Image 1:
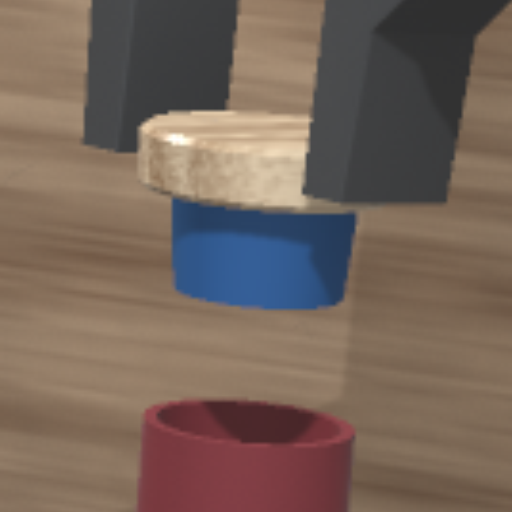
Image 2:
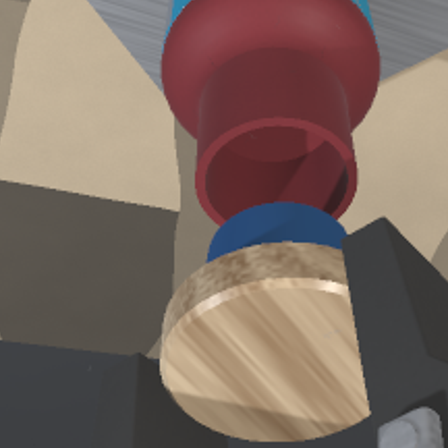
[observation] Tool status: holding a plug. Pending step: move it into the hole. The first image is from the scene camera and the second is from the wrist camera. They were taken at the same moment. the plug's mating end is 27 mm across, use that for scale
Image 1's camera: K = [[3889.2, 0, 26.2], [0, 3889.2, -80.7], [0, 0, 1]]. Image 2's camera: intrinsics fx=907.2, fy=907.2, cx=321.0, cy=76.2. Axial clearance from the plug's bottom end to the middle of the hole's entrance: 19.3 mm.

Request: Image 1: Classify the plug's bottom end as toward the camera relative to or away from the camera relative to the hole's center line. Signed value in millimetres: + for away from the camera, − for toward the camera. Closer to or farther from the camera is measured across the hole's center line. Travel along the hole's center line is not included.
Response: 0.0

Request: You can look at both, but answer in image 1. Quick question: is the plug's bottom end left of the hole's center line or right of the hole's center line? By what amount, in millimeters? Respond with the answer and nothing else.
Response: 0.0 mm

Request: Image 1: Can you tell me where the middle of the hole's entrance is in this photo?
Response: (248, 422)

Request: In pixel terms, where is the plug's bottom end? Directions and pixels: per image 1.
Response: (258, 292)

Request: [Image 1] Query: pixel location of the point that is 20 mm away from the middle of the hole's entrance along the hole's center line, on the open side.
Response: (258, 287)

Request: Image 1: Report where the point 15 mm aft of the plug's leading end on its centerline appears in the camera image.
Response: (265, 190)

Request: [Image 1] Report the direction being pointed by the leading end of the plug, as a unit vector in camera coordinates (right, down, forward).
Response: [-0.07, 0.99, 0.09]

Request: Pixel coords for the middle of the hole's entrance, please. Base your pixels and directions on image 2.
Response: (277, 183)

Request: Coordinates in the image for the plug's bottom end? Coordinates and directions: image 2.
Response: (280, 256)

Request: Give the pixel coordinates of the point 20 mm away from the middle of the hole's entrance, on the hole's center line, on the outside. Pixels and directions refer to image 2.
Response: (280, 259)

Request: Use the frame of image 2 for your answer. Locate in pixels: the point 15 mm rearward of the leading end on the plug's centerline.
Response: (283, 324)

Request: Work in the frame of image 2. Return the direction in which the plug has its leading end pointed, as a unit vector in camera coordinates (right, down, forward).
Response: [-0.07, -0.56, 0.83]

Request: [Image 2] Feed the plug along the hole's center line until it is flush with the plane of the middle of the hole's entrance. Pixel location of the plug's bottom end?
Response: (276, 182)

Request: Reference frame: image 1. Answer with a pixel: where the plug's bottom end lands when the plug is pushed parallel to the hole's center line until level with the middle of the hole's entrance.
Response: (248, 422)
